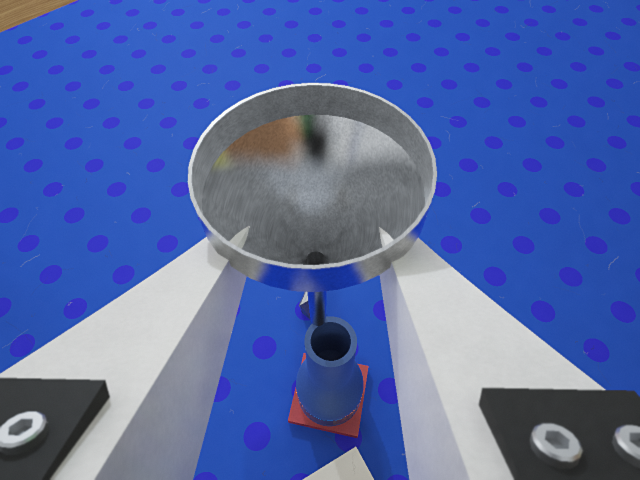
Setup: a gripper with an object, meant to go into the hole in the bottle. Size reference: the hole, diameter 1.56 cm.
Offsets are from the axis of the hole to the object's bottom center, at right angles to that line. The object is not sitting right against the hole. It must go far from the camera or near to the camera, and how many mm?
Near to the camera, by 9.1 mm.
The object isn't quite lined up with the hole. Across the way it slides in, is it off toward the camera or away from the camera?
away
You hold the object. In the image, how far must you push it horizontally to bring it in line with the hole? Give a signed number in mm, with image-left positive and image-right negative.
-4.9 mm
